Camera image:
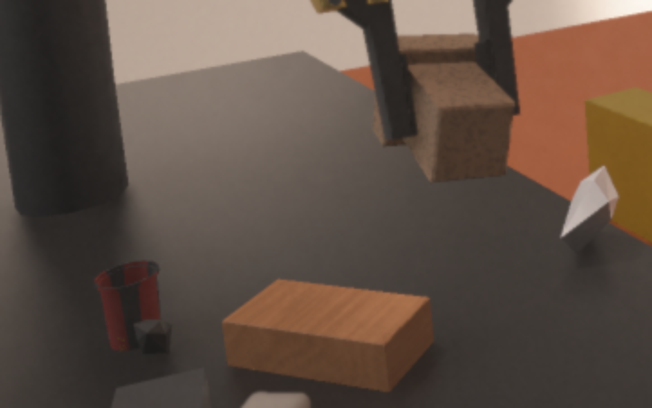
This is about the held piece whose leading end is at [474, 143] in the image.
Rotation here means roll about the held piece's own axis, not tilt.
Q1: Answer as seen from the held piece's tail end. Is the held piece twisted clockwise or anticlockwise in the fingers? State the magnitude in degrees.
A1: Anticlockwise, 8 deg
